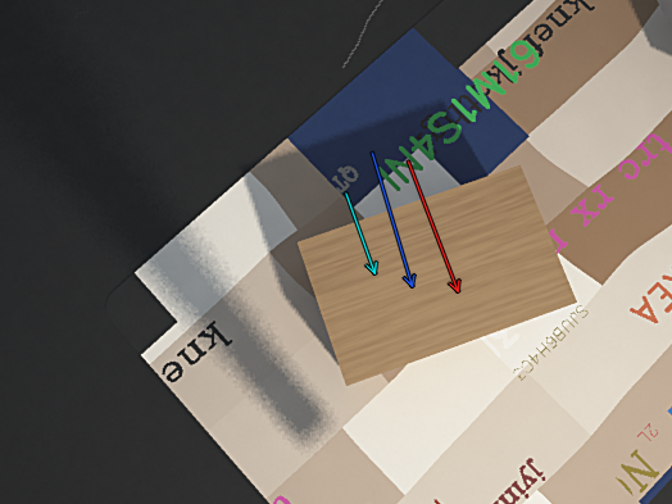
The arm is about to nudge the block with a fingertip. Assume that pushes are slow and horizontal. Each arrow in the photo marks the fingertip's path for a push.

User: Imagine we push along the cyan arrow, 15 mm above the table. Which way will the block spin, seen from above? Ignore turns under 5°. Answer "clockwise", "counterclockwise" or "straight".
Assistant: counterclockwise
